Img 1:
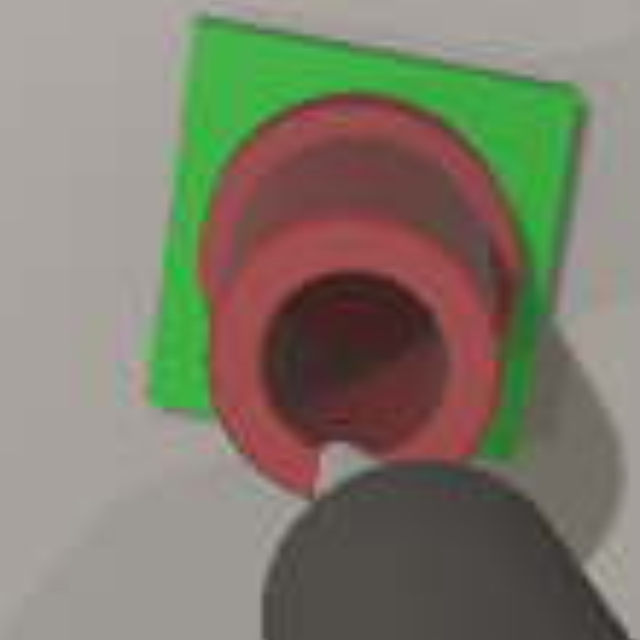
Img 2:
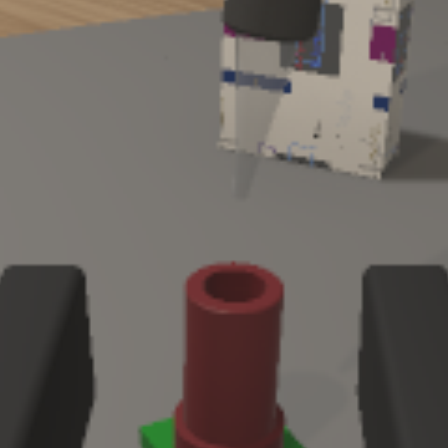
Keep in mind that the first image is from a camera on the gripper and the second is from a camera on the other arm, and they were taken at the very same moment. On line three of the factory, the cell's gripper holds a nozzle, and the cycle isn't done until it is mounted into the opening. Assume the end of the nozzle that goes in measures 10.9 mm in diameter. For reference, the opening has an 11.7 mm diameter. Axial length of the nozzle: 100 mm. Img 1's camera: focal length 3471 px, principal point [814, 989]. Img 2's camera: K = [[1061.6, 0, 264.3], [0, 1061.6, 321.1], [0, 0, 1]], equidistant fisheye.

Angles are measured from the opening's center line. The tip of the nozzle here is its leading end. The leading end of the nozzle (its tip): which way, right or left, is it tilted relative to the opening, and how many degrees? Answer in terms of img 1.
Left, 8°
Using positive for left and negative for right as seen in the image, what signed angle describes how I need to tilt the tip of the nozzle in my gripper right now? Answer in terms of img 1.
-8°
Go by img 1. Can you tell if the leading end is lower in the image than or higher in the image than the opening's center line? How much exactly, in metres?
0.0013 m lower
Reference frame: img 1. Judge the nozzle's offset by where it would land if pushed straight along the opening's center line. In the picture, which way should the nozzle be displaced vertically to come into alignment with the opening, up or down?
Up
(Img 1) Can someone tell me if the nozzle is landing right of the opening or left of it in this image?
It's landing left of it.
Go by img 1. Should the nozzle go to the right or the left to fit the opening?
It should go to the right.
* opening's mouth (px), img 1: [354, 365]
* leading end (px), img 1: [338, 460]
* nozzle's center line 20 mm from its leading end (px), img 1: [389, 555]
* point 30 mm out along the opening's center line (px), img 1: [349, 486]
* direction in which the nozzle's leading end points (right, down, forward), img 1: [-0.25, -0.38, 0.89]
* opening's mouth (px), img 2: [234, 285]
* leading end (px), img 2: [240, 197]
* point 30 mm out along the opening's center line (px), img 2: [241, 134]
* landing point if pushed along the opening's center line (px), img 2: [236, 290]
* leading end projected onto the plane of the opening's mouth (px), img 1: [342, 386]
